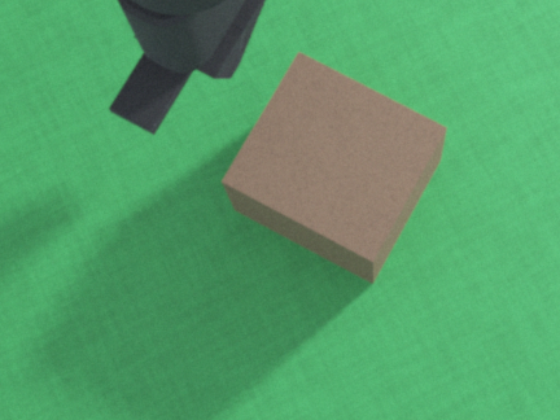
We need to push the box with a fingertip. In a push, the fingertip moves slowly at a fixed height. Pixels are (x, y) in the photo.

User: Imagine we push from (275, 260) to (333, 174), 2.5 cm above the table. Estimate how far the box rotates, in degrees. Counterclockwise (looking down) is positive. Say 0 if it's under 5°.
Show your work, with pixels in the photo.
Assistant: In the photo, it goes mostly up.
The center of mass is at (336, 170).
The push's line passes through the center of mass.
Pushing up, through the center of mass, slides it with almost no turn.
Answer: 0
